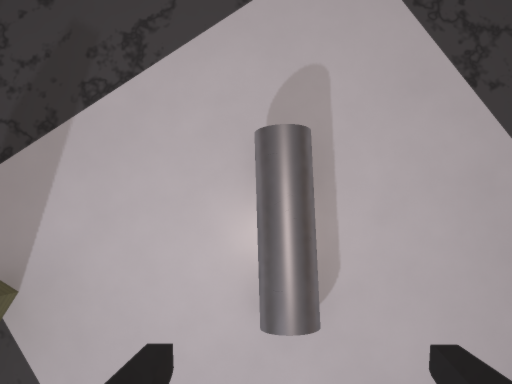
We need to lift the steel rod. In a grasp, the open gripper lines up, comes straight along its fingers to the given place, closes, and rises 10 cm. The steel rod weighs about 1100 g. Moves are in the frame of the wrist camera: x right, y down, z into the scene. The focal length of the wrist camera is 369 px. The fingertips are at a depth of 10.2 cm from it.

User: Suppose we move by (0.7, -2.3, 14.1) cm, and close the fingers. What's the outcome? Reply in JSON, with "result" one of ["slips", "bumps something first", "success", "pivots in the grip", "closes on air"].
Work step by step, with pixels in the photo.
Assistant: Open fingertips: (231, 226) and (339, 226)
Their height above the table: 1.5 cm
Way in: clear.
The fingers overlap it by 2.4 cm from their tips.
Width at the pads: 3.7 cm
Once gripped, the pads press on it head-on.
Weight: about 1100 g
Center of mass: (286, 227)
The pads can hold that.
Answer: {"result": "success"}
